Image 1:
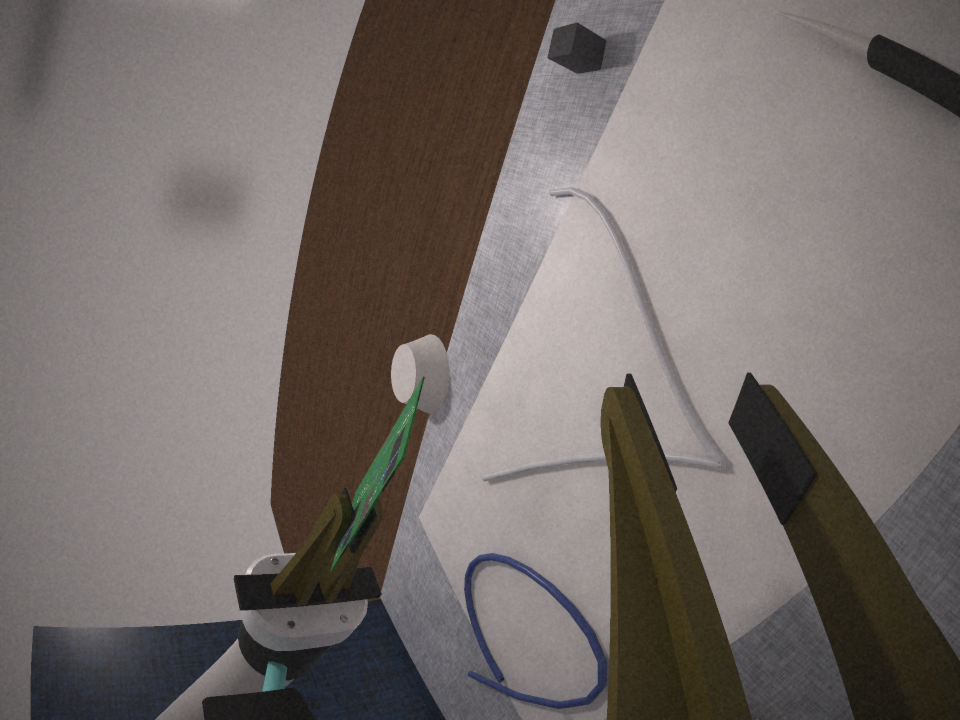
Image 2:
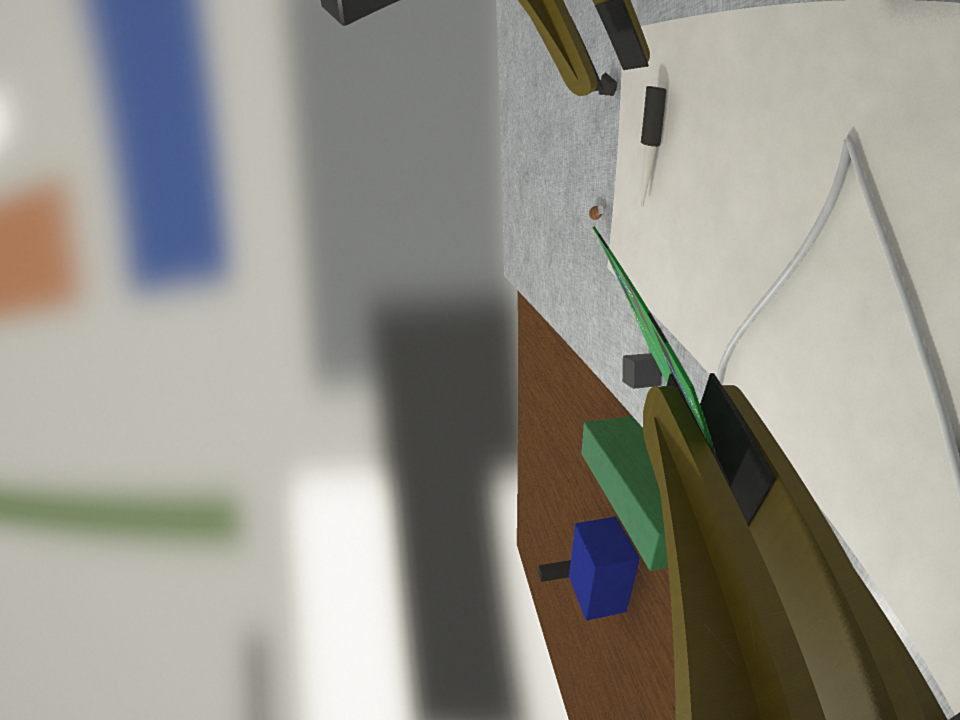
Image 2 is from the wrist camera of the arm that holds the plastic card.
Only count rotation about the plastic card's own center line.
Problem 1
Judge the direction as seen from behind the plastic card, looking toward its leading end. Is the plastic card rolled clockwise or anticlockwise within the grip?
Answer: Anticlockwise

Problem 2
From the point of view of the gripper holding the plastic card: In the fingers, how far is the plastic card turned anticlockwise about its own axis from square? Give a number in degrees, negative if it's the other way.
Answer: 31

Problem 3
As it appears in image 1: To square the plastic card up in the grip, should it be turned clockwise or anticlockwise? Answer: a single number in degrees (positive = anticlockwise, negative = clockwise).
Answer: 31

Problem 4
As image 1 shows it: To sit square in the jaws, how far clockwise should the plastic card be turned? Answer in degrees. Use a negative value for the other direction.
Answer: -31

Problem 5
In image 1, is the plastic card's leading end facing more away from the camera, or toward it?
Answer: Toward
